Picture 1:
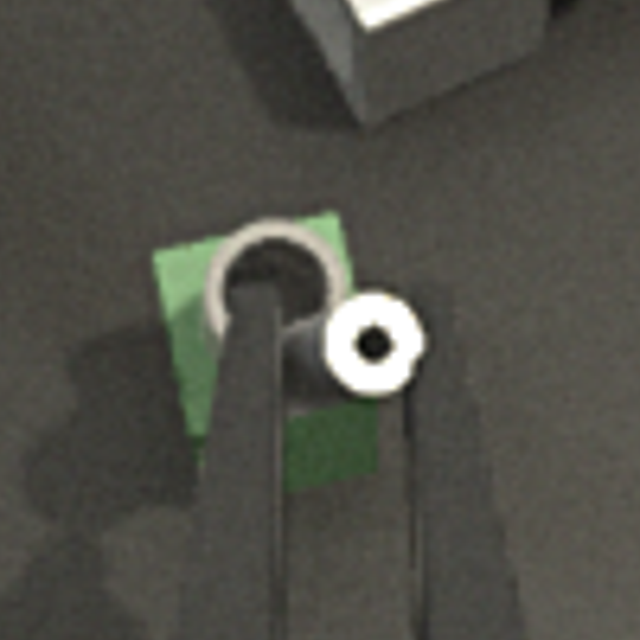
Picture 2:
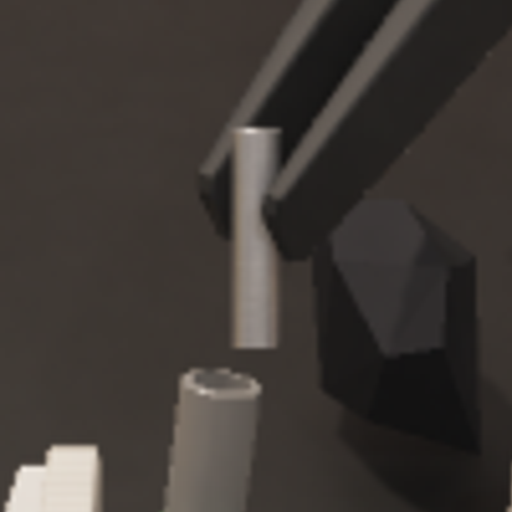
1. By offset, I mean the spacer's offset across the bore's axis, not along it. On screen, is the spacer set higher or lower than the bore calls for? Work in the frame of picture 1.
lower

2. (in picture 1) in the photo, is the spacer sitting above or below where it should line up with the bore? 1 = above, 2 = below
2

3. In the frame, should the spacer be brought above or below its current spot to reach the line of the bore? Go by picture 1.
Above

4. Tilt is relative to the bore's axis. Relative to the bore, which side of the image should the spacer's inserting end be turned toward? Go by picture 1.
Right
